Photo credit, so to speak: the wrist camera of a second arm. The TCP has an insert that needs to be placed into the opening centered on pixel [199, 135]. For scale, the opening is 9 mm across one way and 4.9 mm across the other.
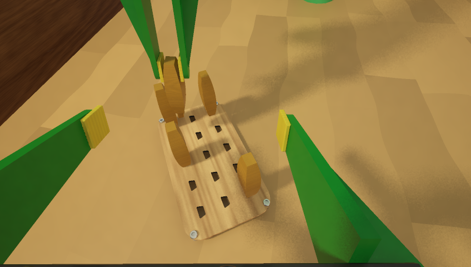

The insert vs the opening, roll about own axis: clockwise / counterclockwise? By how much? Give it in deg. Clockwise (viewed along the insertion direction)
Hard to tell from this view: somewhere between 32° clockwise and 0°. A closer look or another angle would help.
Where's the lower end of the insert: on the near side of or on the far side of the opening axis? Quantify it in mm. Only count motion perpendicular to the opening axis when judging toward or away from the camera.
far side, 4.0 mm
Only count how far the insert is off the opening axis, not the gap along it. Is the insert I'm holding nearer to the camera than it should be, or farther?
It's farther than it should be.
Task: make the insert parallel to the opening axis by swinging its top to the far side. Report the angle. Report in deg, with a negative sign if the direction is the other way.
4
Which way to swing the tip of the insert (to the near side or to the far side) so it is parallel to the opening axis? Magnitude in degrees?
near side, 4°
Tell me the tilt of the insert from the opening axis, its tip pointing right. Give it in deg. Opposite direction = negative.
-4
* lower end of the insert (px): [181, 114]
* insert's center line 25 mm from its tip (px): [176, 92]
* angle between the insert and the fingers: 11°
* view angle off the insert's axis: 41°
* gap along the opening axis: 27.9 mm
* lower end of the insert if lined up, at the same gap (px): [193, 114]
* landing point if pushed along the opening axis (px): [188, 134]
